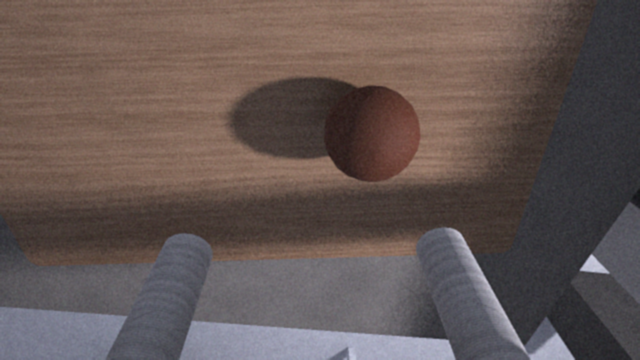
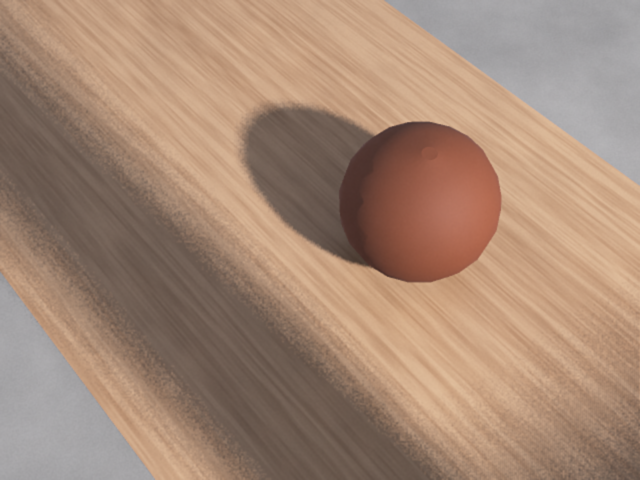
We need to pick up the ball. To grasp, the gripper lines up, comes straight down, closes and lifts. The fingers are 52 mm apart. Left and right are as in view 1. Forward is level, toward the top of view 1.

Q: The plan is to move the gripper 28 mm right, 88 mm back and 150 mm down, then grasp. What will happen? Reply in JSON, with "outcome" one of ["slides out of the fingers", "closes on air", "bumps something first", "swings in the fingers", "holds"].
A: {"outcome": "closes on air"}
